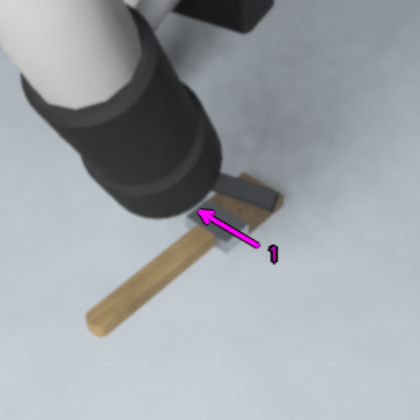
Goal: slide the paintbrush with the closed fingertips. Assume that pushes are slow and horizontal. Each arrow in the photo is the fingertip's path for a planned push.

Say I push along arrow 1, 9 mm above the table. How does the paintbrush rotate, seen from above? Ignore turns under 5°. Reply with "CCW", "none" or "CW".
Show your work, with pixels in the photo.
The push goes from (257, 245) to (200, 212).
In the photo, it goes mostly left.
The center of mass is at (201, 238).
The push's line passes above the center of mass.
Pushing left, above the center of mass, turns it counterclockwise.
Answer: CCW
